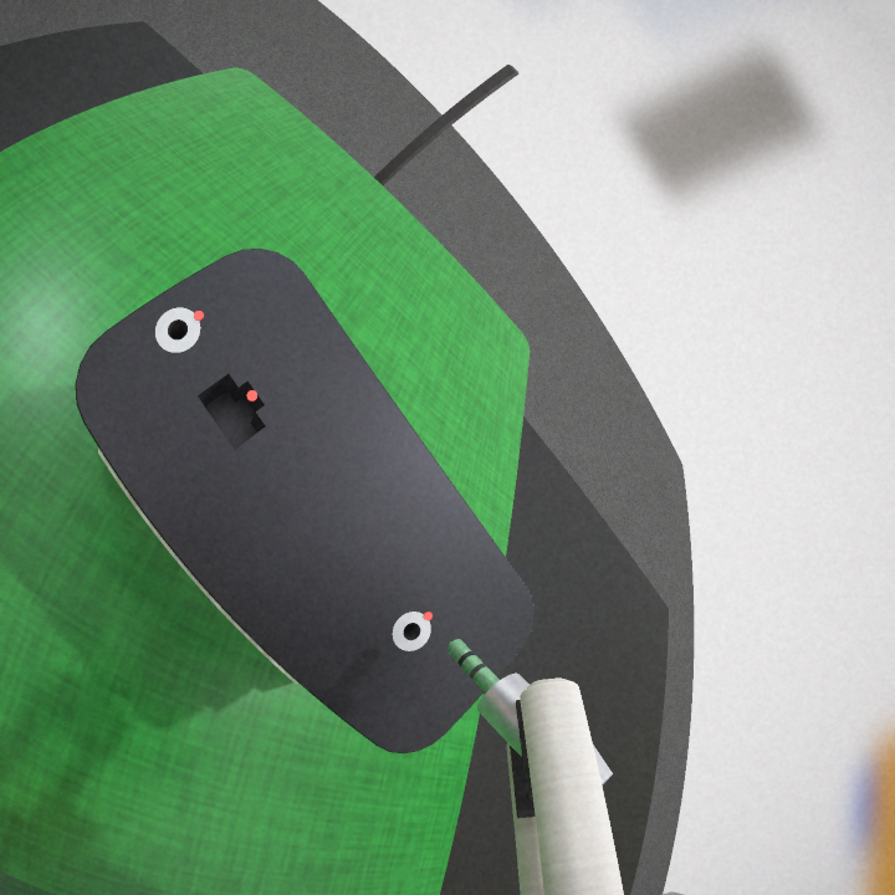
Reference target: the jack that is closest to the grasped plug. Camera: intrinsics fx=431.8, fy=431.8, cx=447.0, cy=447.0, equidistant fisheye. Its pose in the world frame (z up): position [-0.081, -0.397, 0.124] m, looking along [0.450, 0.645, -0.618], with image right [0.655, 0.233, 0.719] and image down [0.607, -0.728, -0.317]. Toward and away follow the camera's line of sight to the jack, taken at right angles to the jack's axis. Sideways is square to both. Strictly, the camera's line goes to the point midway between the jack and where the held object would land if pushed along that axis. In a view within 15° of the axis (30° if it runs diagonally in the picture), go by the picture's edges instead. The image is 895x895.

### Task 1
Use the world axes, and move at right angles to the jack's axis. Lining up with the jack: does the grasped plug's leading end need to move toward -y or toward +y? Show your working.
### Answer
Move toward the bottom of the picture ≈ 2.3 mm, along [-0.06, -0.92, -0.39]
Move further from the camera ≈ -2.0 mm, along [0.99, -0.10, 0.09]
y: 2.3 × -0.92 + -2.0 × -0.1 = -1.9 mm
Answer: -y
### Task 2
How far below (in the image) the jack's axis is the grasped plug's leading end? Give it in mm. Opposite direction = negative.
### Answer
-2.3
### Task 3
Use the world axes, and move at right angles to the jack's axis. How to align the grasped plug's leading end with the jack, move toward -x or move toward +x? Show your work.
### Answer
Move toward the bottom of the picture ≈ 2.3 mm, along [-0.06, -0.92, -0.39]
Move further from the camera ≈ -2.0 mm, along [0.99, -0.10, 0.09]
x: 2.3 × -0.06 + -2.0 × 0.99 = -2.1 mm
Answer: -x
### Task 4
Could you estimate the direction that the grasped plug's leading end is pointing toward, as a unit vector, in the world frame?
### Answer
[-0.27, 0.61, -0.74]
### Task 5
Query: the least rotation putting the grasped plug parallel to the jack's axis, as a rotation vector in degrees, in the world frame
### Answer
[-16, -20, -11]
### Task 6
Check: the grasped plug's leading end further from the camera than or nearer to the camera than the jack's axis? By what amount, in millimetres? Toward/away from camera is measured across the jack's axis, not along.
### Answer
further, 2.0 mm
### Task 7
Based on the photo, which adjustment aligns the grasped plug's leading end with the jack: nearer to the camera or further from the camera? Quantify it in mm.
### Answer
nearer, 2.0 mm
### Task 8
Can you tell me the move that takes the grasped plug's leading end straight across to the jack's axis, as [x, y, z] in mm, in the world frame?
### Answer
[-2.1, -1.9, -1.1]
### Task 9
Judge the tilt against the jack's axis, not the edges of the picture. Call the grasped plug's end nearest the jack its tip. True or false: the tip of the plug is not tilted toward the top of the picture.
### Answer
False
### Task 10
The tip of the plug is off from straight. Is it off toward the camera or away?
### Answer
toward
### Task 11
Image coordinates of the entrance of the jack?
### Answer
[411, 631]
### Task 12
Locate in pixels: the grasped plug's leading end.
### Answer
[452, 644]
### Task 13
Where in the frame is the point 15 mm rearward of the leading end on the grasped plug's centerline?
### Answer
[502, 696]
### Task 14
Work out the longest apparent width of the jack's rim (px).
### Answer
19 px
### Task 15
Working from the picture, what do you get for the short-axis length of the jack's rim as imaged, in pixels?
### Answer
16 px
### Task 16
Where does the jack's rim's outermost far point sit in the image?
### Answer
[418, 635]
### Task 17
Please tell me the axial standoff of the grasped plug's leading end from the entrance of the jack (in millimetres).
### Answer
12.1 mm
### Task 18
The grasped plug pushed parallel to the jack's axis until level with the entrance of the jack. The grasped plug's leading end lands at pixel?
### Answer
[424, 627]
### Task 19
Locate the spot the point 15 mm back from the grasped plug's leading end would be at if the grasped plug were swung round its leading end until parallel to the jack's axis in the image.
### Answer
[498, 669]
